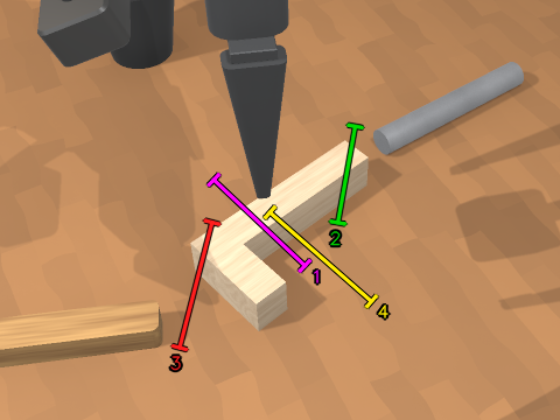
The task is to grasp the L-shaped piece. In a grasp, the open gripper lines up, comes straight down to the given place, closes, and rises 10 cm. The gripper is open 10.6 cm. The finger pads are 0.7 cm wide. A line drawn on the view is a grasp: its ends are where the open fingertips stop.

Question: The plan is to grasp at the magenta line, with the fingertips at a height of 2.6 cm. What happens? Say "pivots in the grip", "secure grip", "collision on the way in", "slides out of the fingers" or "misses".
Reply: secure grip
